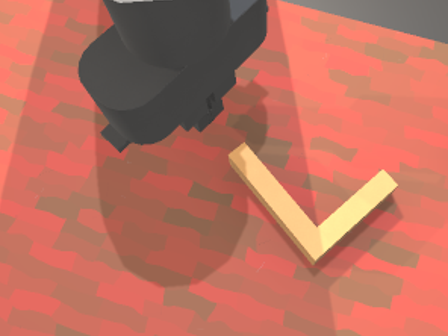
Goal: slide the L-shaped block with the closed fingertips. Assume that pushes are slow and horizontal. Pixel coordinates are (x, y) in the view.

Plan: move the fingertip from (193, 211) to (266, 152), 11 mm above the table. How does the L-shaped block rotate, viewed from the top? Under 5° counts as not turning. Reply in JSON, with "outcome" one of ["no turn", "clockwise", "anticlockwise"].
{"outcome": "clockwise"}
